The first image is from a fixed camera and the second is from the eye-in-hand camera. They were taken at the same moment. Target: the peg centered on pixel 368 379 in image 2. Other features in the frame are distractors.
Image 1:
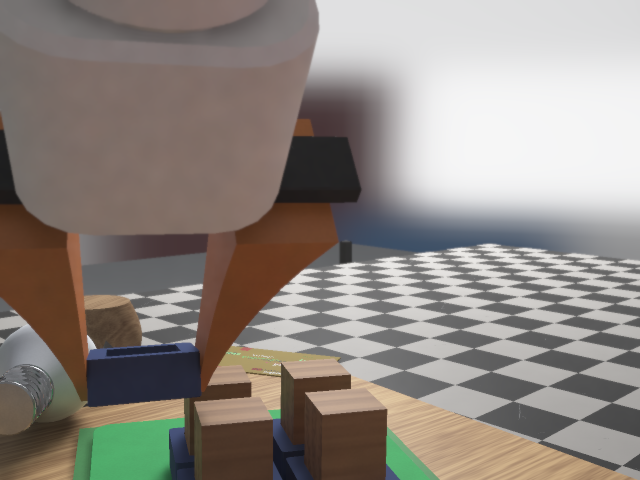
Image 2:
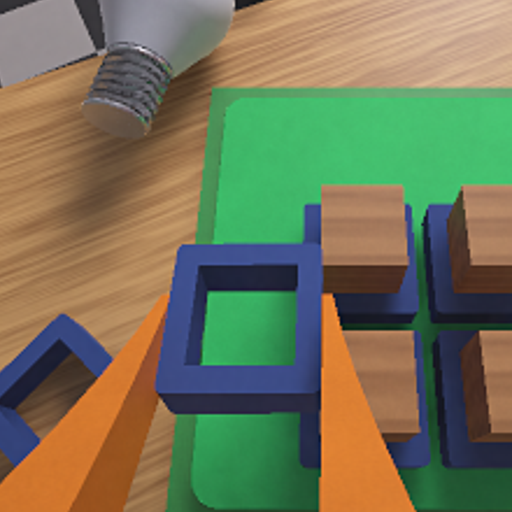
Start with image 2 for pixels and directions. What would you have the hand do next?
Tilt the held piece's tail end 9.7° down in the image, pivoting on its lower end. Move the held piece 30.0 mm right and 9.0 mm down in the image. Then slide it straight on.

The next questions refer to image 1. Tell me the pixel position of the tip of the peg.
(232, 410)

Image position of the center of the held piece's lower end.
(144, 393)

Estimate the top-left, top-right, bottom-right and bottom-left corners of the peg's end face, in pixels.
(194, 401), (259, 396), (273, 419), (201, 426)

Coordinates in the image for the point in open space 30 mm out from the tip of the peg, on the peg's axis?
(232, 327)

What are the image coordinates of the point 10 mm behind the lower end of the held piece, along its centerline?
(143, 365)

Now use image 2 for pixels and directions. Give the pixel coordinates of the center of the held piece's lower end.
(250, 337)

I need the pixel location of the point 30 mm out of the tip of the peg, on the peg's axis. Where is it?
(376, 356)

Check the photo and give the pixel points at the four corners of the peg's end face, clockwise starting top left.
(320, 329), (412, 329), (419, 432), (320, 432)

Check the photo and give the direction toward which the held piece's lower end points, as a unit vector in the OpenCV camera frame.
[0.01, 0.65, 0.76]

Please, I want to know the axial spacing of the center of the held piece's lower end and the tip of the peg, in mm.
5.6

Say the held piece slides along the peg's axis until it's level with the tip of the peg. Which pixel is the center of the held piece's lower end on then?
(252, 342)

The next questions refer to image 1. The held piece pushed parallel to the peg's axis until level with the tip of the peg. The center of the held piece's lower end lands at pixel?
(144, 408)
